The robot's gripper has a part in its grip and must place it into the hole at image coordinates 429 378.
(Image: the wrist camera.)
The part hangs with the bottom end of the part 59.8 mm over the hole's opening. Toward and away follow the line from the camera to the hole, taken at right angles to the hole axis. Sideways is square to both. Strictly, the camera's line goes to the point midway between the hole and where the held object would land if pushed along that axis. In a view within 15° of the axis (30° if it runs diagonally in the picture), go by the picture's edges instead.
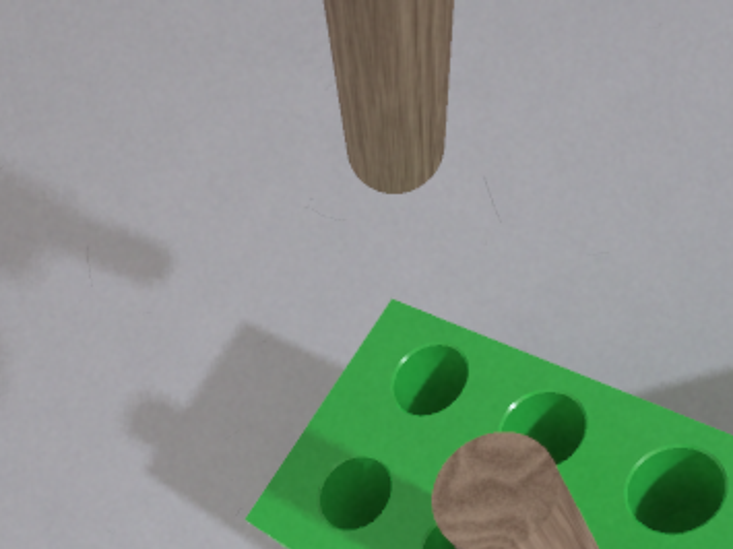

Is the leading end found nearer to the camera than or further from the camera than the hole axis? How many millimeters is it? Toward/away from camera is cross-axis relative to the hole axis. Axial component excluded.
5 mm further
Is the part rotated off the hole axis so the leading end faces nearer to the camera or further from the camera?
further
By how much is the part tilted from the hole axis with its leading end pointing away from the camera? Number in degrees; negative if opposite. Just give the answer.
26
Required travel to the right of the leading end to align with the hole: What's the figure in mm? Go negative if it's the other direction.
-19
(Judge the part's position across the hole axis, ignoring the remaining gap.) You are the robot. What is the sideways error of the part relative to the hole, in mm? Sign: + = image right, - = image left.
+19 mm
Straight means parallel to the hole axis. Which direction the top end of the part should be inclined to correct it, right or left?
It should be inclined to the left.
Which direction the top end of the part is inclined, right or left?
It is inclined to the right.
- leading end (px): [395, 144]
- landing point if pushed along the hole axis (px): [486, 321]
